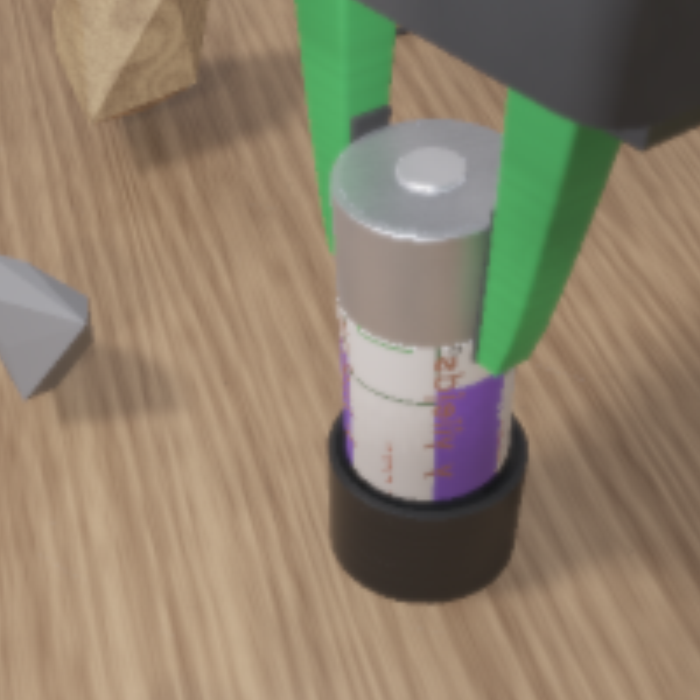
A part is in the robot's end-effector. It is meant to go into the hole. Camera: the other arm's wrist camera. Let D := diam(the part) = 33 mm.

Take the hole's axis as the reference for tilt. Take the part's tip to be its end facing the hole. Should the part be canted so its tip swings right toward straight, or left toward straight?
Left
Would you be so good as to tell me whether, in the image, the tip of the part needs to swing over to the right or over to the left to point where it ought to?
It needs to swing 2.1° over to the left.
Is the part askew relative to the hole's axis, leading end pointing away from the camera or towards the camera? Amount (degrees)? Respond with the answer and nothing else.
Away, 2.2°
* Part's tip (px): (427, 440)
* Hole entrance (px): (428, 443)
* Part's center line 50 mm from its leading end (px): (430, 232)
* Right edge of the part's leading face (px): (508, 443)
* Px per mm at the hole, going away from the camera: 3.4
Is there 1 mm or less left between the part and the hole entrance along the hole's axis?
Yes
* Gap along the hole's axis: 0.9 mm
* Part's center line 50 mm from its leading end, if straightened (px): (441, 225)
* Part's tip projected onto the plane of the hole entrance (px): (427, 444)
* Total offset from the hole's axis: 0.2 mm
